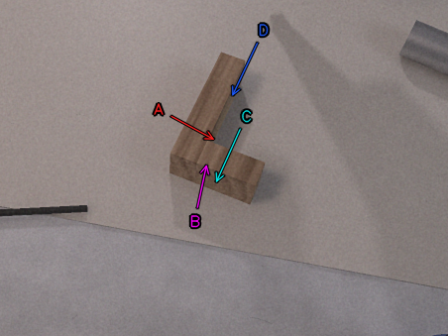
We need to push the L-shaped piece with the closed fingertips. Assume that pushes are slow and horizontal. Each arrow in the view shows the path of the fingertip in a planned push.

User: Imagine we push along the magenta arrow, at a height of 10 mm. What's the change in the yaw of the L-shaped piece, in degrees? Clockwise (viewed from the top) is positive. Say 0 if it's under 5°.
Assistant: 0
